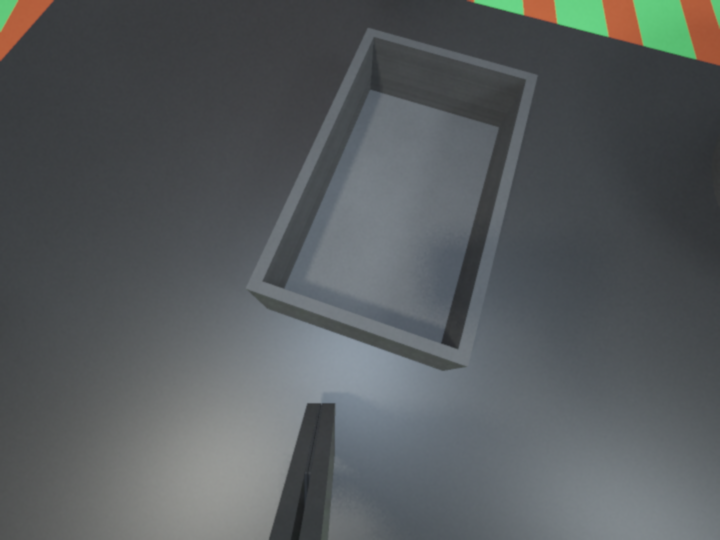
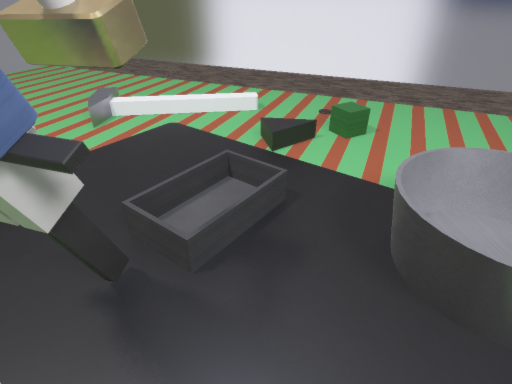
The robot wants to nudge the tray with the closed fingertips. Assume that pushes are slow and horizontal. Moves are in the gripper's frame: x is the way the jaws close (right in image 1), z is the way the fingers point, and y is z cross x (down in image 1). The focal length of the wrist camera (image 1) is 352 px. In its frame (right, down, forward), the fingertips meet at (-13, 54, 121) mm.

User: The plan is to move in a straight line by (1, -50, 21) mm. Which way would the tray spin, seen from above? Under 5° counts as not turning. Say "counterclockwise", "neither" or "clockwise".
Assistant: clockwise

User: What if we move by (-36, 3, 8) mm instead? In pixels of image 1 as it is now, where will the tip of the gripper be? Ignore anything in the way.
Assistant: (223, 424)

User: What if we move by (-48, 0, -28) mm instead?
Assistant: (128, 483)
